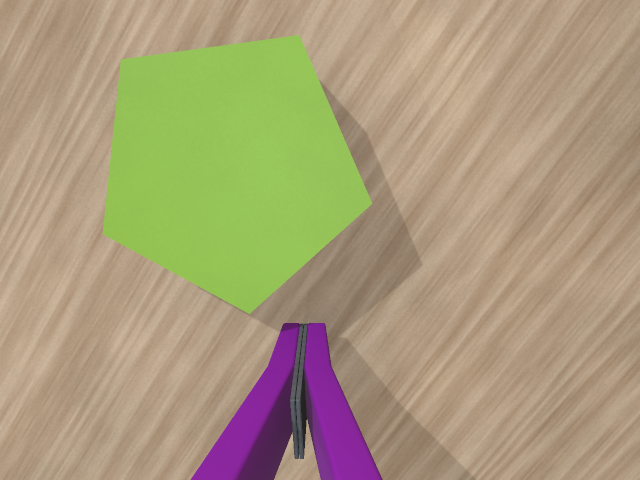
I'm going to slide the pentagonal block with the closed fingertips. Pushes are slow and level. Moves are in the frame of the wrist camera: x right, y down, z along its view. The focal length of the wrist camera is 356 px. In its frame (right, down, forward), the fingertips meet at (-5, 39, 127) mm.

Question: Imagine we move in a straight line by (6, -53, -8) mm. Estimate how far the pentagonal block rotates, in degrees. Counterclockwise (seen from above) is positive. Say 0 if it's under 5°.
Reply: 23

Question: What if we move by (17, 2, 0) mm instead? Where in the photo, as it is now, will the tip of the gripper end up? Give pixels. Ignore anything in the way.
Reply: (353, 353)

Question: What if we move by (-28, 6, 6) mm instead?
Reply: (230, 359)
